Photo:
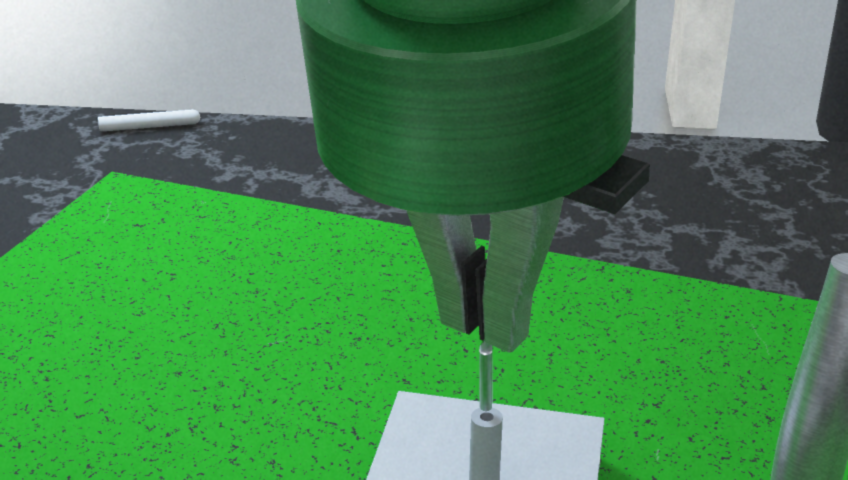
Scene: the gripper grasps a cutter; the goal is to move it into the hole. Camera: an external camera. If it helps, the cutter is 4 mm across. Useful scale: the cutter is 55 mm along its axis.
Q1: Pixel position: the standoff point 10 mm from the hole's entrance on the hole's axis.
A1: (487, 391)

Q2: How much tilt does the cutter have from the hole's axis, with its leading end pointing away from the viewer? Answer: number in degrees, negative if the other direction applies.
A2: +6

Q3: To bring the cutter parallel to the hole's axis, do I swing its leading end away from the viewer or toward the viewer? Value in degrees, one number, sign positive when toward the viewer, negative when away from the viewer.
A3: +6

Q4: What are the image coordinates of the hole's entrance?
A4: (486, 416)

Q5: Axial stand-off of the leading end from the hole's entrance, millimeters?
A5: 2.4 mm

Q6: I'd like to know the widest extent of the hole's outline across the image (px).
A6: 14 px

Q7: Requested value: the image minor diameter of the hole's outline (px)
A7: 9 px

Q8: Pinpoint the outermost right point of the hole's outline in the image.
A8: (493, 417)

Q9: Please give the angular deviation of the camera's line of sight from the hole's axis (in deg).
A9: 51°

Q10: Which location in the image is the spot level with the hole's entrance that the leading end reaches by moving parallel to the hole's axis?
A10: (485, 413)

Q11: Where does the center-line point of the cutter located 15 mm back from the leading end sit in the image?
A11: (485, 373)

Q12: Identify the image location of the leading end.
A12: (485, 407)
